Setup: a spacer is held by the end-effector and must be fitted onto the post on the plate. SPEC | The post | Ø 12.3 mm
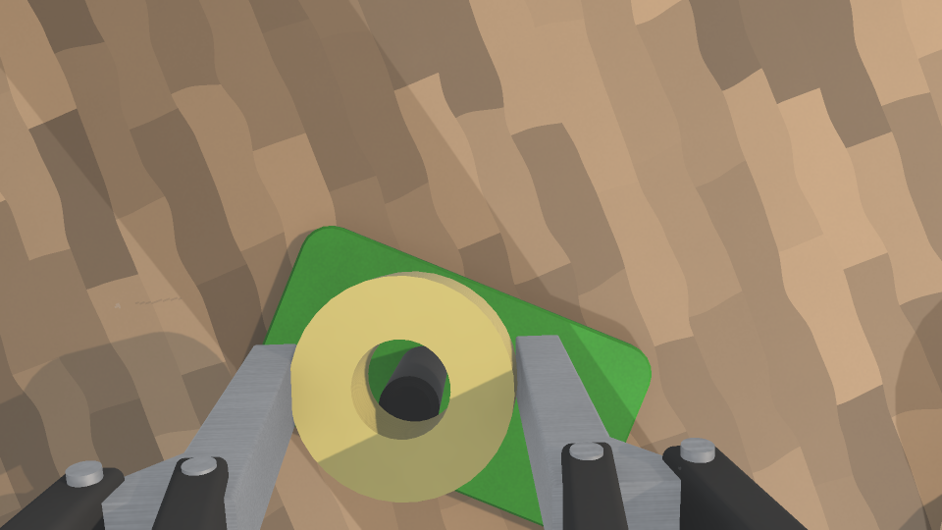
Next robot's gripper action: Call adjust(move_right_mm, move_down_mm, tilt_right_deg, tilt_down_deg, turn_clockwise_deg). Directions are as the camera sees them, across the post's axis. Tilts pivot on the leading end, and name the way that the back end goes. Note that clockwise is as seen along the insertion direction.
adjust(-1.3, 7.0, 5, 0, 0)
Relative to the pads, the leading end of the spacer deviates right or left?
Right
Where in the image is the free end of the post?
(408, 408)
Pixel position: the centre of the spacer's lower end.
(413, 375)
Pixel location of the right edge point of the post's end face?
(430, 408)
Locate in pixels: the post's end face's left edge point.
(386, 408)
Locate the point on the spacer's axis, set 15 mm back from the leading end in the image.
(401, 389)
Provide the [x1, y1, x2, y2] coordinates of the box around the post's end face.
[386, 386, 430, 430]
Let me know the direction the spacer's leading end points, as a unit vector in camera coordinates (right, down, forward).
[0.09, -0.03, 1.00]
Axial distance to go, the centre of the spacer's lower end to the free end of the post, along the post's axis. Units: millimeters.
Unclear from nearly end-on: roughly 0 to 18 mm. A side view would help.
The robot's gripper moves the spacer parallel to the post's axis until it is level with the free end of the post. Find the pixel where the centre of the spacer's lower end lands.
(414, 372)
